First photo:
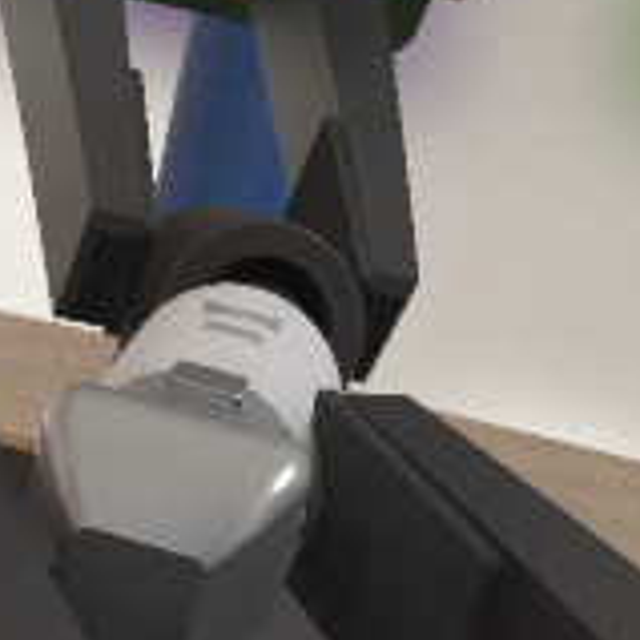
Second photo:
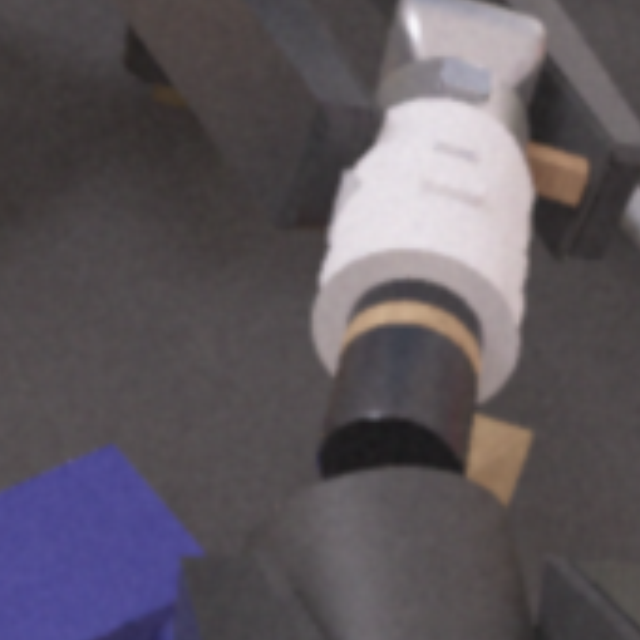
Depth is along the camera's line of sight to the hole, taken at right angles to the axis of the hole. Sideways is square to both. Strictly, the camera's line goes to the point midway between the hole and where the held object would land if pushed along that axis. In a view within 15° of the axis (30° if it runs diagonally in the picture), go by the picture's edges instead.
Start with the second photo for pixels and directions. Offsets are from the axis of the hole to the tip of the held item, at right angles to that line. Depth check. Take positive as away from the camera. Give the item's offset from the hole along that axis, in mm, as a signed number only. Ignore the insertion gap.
+2.4
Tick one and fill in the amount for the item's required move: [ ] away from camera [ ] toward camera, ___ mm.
Toward camera, 2.4 mm
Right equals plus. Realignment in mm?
-2.6 mm
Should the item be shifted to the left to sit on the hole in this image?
Yes
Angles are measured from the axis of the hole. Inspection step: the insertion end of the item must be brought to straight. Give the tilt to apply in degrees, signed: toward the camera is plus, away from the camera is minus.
-16°
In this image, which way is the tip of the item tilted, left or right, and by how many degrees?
Left, 15 degrees
